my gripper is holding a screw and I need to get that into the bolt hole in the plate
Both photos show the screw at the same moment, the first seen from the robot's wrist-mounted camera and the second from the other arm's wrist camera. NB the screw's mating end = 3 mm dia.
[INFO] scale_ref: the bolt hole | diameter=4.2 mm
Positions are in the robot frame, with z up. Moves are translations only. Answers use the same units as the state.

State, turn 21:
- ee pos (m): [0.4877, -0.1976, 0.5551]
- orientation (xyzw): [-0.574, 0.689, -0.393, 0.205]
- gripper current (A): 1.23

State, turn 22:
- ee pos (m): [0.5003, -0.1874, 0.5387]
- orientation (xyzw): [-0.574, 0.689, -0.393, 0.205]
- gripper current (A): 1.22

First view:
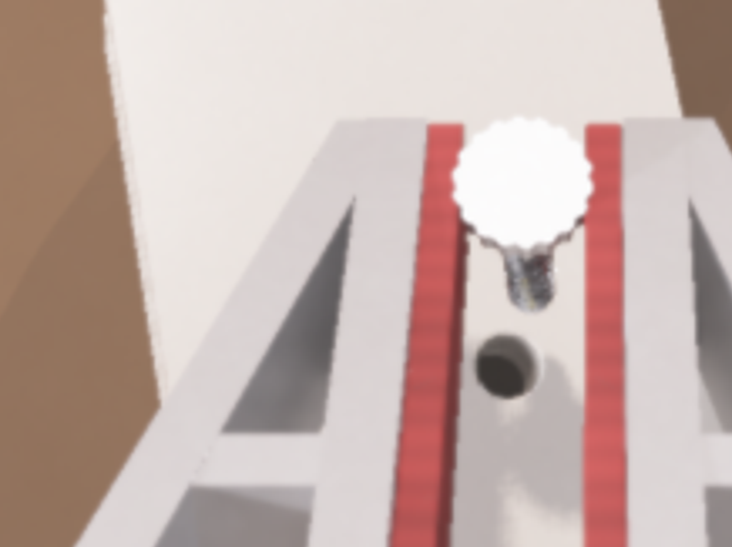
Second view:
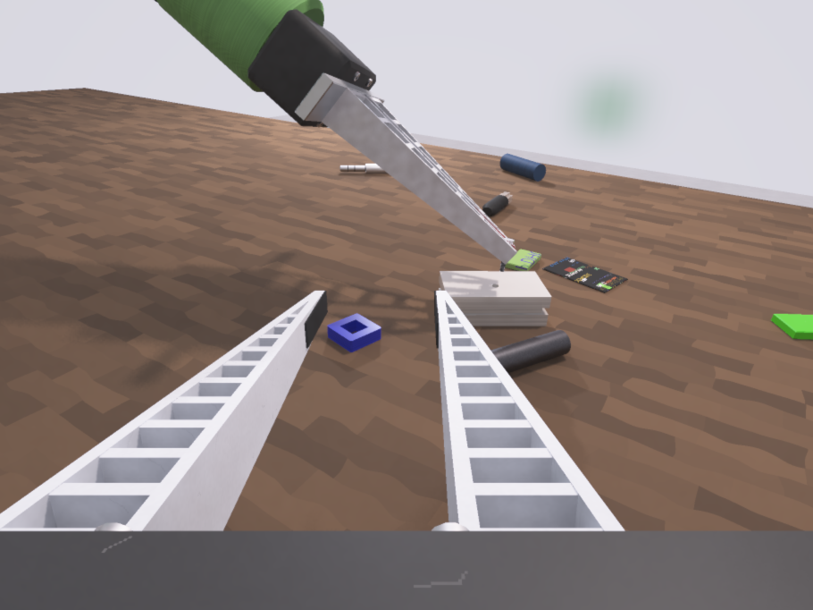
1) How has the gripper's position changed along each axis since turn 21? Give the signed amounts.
[0.0126, 0.0102, -0.0164]
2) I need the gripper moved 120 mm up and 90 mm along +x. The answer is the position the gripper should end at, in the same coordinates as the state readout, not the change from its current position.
[0.5903, -0.1874, 0.6587]
